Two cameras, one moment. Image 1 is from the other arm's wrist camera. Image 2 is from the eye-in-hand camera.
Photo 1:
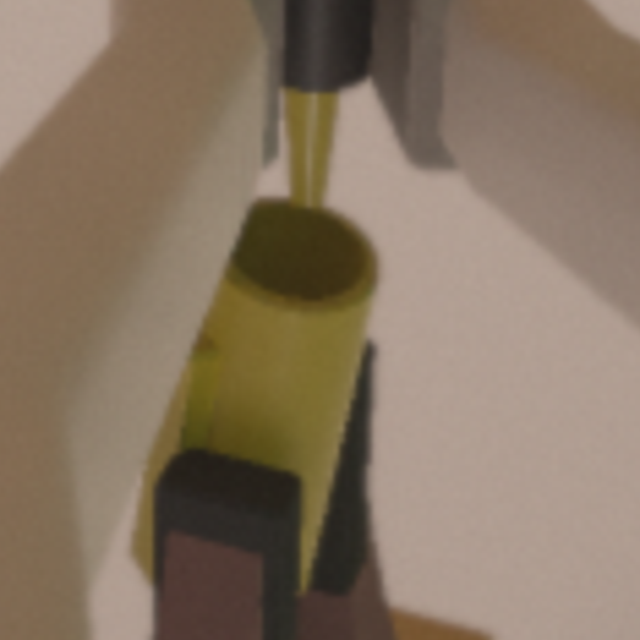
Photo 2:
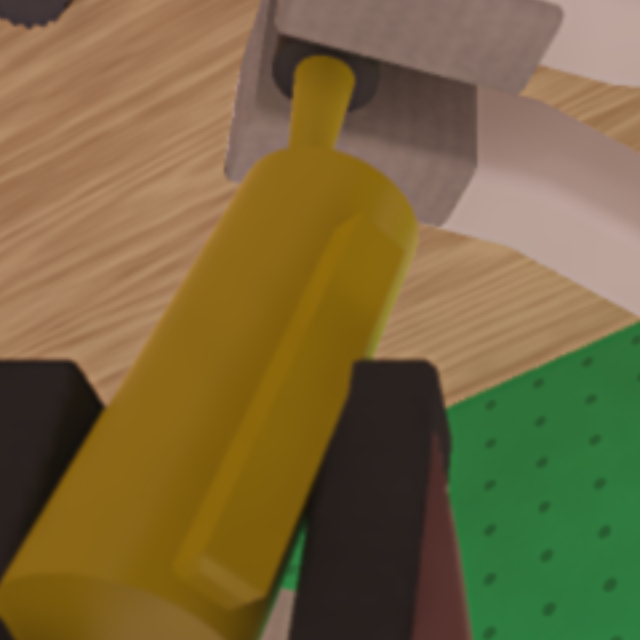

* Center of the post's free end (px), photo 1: (307, 198)
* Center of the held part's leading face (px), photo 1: (295, 250)
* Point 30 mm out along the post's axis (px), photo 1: (294, 537)
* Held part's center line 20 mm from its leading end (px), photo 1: (255, 442)
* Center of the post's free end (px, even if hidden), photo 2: (303, 181)
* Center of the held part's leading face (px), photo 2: (331, 215)
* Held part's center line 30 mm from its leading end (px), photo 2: (144, 594)
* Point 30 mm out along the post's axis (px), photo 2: (220, 589)
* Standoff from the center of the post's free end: 3 mm
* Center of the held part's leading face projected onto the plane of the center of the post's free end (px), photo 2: (337, 181)
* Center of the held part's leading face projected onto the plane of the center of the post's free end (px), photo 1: (297, 212)
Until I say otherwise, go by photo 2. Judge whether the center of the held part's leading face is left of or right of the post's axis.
Right
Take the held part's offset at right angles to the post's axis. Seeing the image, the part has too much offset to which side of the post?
The right
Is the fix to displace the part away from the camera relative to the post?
Yes
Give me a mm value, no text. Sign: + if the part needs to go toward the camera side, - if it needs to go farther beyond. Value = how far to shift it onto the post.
-1
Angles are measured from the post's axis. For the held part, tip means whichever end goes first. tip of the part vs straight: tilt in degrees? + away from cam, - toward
+7°
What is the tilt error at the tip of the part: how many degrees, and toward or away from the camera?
7° away from the camera
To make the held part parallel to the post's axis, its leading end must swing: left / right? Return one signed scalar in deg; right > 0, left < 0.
-11
